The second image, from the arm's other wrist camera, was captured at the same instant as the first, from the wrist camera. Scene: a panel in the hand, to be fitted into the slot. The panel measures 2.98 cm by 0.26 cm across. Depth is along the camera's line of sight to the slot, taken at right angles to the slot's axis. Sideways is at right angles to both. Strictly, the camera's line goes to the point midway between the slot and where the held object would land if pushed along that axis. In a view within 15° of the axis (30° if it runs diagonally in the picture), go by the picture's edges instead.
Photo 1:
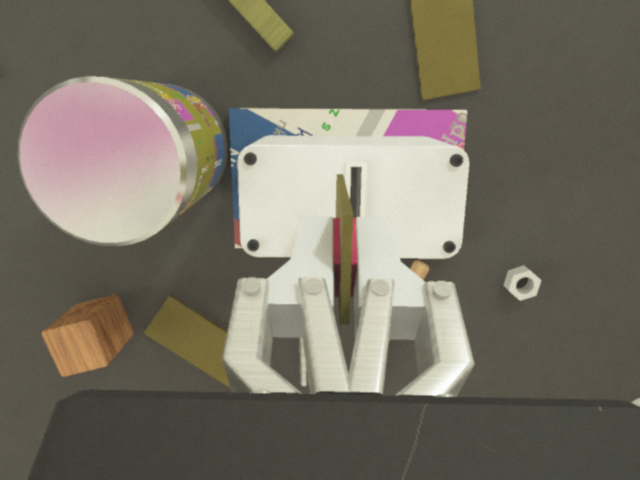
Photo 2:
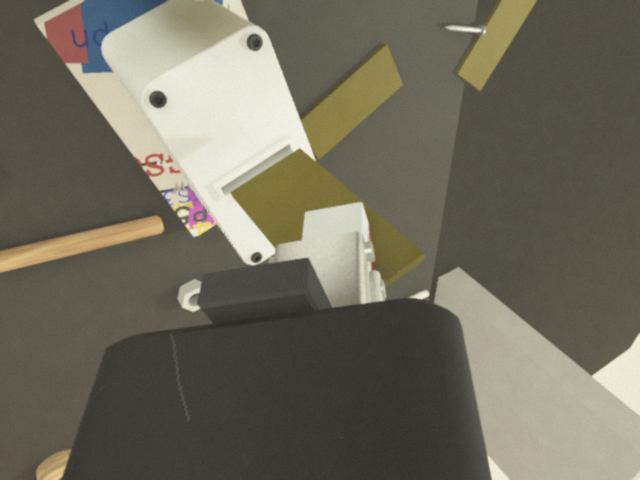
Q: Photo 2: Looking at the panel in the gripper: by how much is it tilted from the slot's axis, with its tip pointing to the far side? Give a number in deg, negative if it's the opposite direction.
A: 0
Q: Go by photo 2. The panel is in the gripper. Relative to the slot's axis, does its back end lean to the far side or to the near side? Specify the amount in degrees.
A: 0 degrees
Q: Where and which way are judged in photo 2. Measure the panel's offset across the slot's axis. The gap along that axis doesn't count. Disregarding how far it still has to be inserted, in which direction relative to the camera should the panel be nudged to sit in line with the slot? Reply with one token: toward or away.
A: away
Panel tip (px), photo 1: (338, 212)
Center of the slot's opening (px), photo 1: (355, 205)
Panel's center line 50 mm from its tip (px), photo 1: (343, 250)
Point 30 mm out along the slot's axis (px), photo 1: (360, 222)
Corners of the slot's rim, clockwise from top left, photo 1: (350, 166), (361, 166), (359, 241), (348, 241)
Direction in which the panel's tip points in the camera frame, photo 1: [0.01, -0.27, 0.96]
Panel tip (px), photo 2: (266, 172)
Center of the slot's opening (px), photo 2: (257, 169)
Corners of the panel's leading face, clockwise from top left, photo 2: (229, 192), (299, 147), (301, 152), (232, 197)
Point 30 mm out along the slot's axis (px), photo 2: (295, 208)
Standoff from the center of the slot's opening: 13.5 mm
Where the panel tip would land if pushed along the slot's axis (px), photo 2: (250, 155)
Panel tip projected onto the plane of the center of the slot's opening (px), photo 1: (337, 205)
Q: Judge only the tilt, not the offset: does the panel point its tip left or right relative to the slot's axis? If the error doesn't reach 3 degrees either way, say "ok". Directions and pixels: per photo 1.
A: ok
